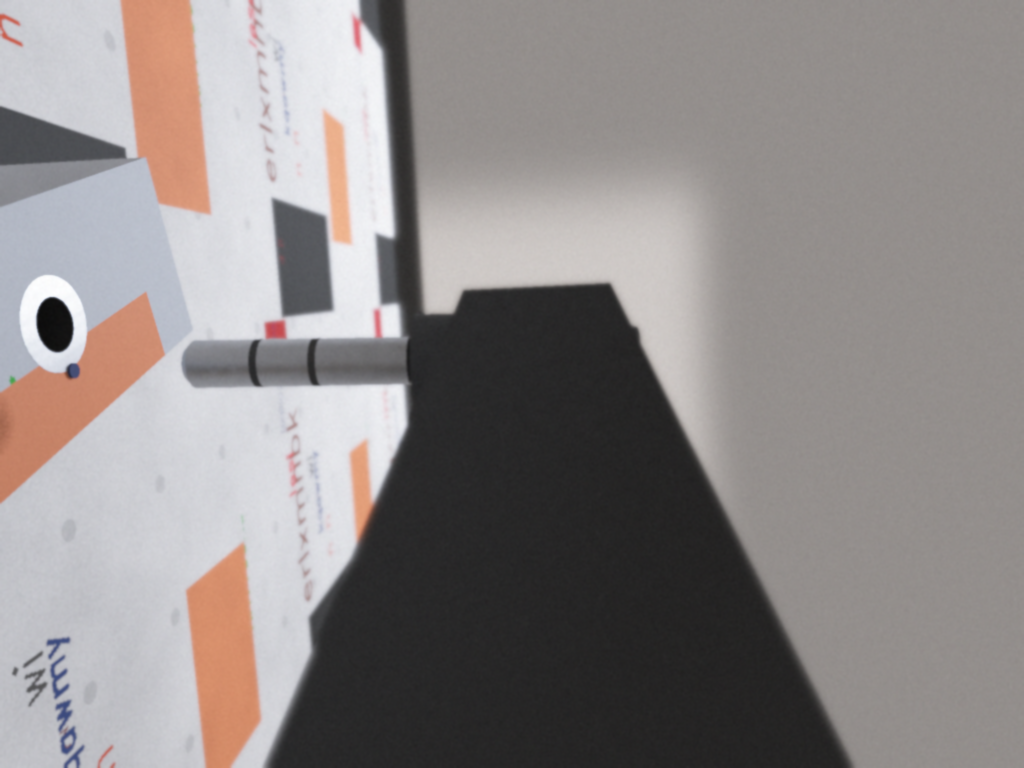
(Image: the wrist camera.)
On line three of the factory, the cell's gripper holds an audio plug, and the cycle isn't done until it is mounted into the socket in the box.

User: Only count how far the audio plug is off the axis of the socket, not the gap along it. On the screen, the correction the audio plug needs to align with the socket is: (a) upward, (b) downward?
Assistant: (a) upward
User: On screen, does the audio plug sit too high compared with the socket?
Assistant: No
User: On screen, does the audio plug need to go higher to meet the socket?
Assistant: Yes
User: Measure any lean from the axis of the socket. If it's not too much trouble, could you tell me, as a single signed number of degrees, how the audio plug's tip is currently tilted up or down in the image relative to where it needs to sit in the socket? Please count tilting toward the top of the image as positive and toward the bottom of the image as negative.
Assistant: +1.6°
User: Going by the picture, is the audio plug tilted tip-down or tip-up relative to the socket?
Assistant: tip-up
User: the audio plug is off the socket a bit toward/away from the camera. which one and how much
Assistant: away, 5.2 mm
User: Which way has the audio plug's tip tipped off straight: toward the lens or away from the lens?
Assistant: Toward the lens, by 1.7°.
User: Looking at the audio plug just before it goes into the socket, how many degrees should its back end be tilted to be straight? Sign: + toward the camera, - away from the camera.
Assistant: +1.7°
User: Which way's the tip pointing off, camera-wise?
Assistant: Toward the camera.
